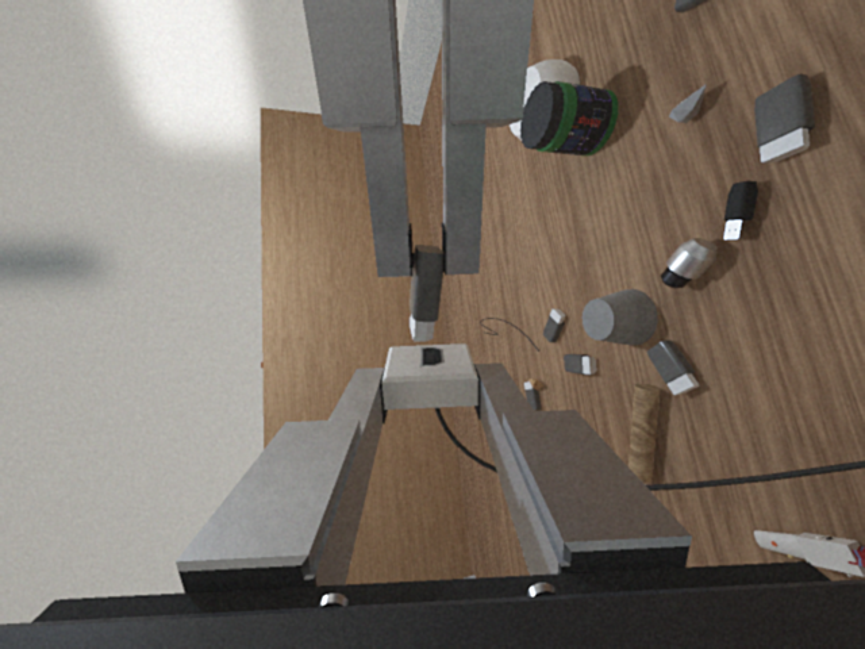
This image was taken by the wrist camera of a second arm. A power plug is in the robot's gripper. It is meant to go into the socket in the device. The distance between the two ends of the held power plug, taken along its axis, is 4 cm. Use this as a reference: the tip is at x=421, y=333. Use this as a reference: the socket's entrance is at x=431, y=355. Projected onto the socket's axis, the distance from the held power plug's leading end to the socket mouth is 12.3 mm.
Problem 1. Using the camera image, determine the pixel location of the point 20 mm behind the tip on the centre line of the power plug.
x=424, y=293
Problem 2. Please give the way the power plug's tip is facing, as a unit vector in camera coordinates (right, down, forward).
[-0.10, 0.92, 0.37]
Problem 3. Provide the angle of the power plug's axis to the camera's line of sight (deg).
67
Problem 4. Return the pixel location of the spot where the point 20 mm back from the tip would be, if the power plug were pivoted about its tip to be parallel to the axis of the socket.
x=419, y=293
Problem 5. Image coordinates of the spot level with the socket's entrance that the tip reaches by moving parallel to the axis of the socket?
x=422, y=356
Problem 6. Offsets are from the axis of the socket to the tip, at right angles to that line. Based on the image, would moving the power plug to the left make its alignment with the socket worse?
Yes
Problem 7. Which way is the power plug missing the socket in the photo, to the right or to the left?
It's missing it to the left.
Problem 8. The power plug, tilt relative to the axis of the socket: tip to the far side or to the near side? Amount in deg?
0°
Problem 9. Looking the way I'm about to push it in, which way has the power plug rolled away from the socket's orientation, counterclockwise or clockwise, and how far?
Counterclockwise, 7°.
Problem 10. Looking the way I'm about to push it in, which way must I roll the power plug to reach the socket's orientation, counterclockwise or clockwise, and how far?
Clockwise, 7°.
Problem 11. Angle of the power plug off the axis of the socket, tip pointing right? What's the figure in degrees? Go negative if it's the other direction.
-7
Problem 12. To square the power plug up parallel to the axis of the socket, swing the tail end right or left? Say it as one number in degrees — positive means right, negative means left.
-7
